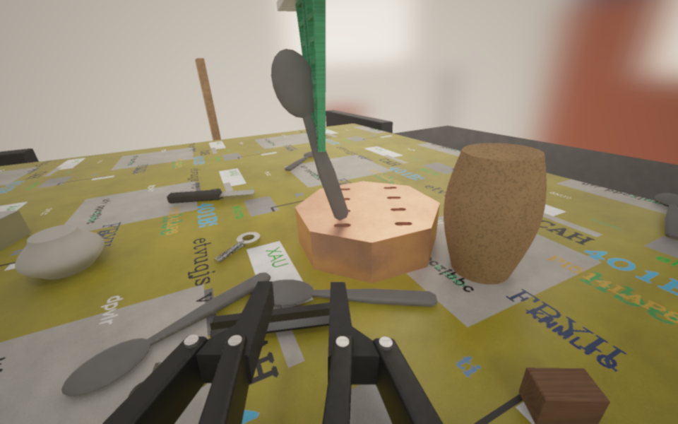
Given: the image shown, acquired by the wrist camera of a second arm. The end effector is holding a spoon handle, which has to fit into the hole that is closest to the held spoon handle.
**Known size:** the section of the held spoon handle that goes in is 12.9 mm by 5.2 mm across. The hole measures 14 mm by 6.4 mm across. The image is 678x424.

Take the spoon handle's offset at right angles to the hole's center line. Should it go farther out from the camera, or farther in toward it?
Farther in toward the camera, 8.8 mm.
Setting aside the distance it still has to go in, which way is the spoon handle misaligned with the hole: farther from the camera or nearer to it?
Farther
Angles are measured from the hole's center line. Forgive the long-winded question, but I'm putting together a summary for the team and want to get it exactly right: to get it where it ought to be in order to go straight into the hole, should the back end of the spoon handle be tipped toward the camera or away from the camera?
Away
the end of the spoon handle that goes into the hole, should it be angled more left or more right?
left
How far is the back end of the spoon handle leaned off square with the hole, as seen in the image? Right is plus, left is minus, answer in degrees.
-14°
